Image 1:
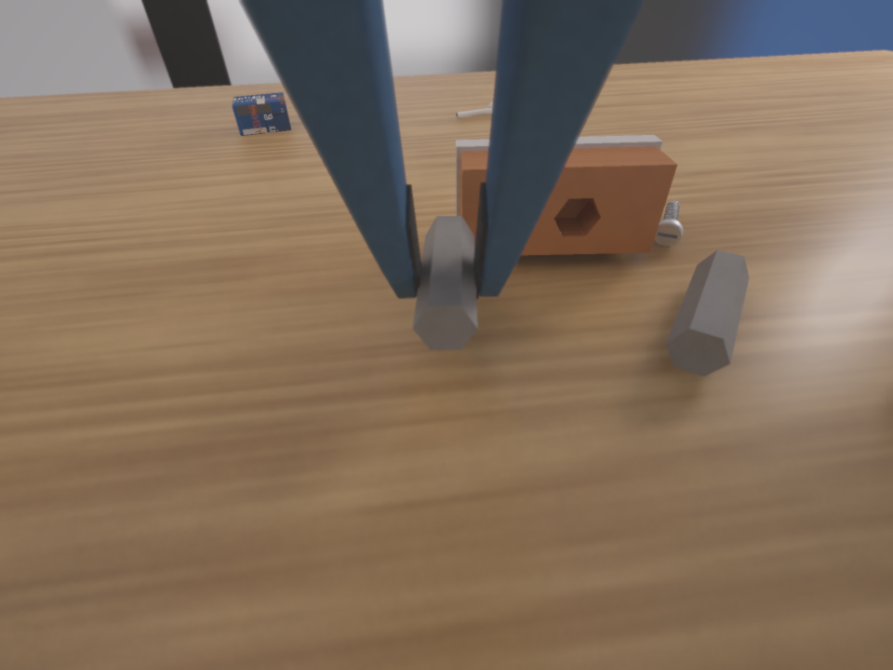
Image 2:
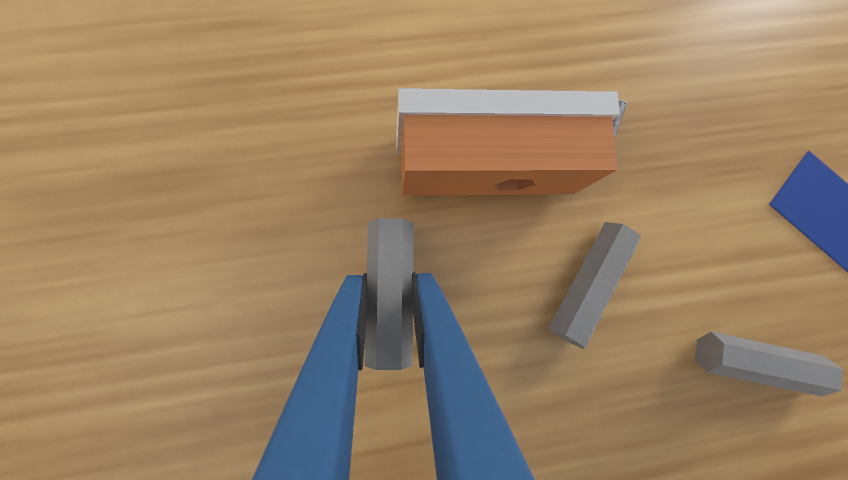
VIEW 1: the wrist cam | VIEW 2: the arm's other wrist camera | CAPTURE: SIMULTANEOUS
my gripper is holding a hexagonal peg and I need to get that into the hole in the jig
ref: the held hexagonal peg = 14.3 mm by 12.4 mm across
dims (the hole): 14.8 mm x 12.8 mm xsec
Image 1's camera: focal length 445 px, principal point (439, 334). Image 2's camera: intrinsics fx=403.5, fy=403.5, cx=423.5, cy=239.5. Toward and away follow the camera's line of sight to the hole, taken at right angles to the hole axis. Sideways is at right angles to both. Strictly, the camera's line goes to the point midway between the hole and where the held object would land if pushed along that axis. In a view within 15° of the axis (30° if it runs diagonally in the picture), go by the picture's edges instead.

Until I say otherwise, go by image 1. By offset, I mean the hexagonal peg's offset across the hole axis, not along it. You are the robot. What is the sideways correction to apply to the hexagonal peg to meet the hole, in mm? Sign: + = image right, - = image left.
+38.0 mm
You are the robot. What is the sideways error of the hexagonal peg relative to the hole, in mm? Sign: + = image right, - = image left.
-38.0 mm
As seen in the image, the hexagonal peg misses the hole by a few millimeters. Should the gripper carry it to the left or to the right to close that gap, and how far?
To the right, 38.0 mm
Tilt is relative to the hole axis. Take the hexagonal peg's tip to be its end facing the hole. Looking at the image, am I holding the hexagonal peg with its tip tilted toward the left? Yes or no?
No
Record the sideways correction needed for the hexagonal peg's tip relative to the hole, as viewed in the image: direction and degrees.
Left, 2°
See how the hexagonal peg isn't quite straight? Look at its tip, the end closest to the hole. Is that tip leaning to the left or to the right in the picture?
Right
